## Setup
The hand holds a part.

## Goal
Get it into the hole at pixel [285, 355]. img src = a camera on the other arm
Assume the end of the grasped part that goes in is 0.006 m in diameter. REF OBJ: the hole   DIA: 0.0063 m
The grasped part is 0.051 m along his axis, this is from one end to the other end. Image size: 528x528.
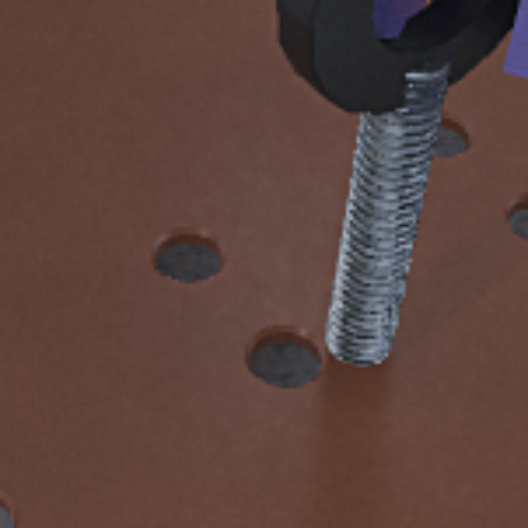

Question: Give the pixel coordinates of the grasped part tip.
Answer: (358, 341)

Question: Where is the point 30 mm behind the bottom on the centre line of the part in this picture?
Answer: (408, 73)

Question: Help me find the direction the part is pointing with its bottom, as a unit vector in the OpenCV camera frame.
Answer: [-0.06, 0.69, 0.72]

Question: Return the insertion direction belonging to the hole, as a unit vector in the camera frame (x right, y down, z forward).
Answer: [-0.03, 0.71, 0.71]

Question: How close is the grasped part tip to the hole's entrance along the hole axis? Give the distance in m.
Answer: 0.0014 m

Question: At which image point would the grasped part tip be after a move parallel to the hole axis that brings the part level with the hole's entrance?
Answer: (357, 352)

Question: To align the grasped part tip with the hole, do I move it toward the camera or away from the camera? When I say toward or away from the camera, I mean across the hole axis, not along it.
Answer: toward

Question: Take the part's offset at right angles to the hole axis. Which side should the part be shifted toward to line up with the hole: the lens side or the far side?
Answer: the lens side

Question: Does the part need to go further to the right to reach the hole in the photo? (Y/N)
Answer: N

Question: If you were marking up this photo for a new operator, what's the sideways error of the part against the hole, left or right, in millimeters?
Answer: Right, 6.1 mm

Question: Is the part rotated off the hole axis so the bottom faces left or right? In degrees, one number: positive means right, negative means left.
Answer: -2

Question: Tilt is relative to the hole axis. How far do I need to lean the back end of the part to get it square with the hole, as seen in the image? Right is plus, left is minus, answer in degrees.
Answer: -2°
